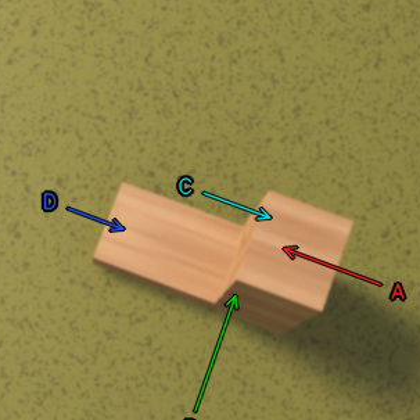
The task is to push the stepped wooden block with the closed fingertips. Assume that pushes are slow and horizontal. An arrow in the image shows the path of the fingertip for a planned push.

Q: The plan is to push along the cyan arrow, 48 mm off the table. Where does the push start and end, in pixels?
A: From (203, 193) to (269, 217)

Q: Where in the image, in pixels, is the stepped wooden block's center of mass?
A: (246, 262)

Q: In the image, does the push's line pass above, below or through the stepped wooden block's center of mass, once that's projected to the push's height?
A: Above it

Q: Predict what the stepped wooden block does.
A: It slides, and turns clockwise by about 15° (seen from above).
